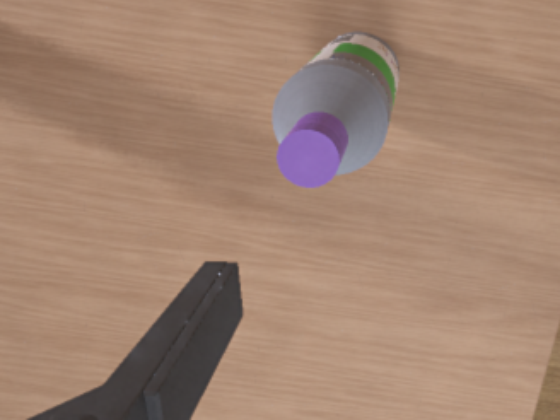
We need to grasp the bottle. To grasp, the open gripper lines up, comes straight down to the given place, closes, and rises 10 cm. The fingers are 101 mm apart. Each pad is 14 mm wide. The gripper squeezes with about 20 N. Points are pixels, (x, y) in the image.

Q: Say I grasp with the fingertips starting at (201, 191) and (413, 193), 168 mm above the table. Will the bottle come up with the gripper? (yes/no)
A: no
